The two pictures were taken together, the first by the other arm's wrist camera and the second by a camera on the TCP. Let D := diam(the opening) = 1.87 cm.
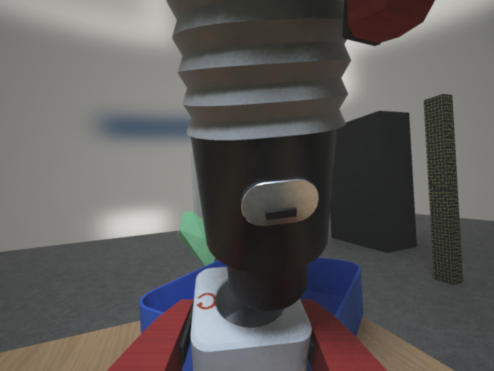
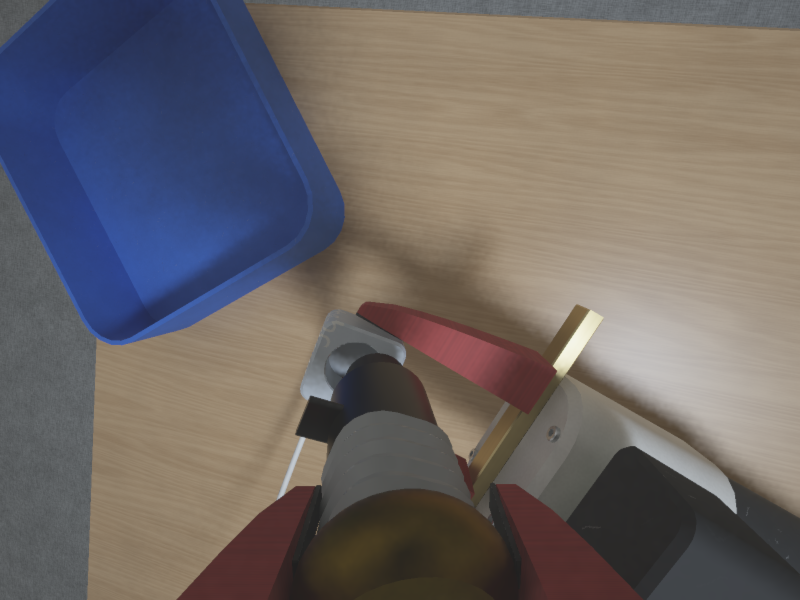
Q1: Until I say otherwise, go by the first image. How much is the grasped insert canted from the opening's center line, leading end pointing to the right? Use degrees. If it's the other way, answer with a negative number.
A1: 4.1
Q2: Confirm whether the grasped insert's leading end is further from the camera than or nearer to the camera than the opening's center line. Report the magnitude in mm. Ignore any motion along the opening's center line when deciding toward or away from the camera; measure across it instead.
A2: Nearer, 4.7 mm
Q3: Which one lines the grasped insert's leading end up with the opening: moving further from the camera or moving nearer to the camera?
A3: Further
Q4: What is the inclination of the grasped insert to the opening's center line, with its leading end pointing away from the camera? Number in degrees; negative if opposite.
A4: 4.8
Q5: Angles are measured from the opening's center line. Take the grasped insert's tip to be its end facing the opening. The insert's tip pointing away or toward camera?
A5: away
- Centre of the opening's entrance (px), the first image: (250, 296)
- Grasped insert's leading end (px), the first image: (267, 280)
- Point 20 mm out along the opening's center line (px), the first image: (252, 230)
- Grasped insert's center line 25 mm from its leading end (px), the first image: (263, 183)
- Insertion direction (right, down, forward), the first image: [-0.02, 0.95, 0.32]
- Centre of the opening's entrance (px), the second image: (355, 370)
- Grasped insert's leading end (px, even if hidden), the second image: (375, 379)
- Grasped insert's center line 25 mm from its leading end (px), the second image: (382, 432)
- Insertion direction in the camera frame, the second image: [-0.10, -0.21, 0.97]
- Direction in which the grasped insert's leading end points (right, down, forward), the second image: [-0.13, -0.31, 0.94]
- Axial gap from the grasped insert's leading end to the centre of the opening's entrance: 9.5 mm
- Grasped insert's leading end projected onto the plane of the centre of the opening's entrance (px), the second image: (374, 367)
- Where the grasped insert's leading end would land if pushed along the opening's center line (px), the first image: (265, 311)
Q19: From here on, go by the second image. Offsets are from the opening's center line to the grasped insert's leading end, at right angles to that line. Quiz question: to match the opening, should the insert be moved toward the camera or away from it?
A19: Away from it
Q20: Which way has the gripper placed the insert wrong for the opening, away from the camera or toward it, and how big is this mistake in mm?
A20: Toward the camera, 0.8 mm.
